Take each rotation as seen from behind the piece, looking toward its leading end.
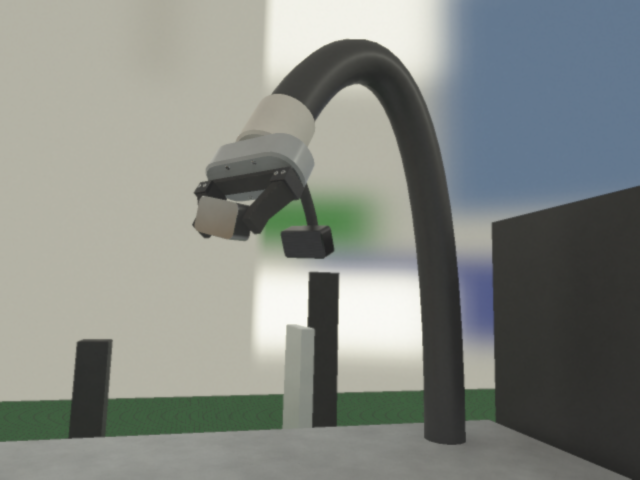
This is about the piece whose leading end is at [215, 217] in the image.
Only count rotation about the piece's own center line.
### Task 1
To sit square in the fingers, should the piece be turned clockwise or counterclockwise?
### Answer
clockwise
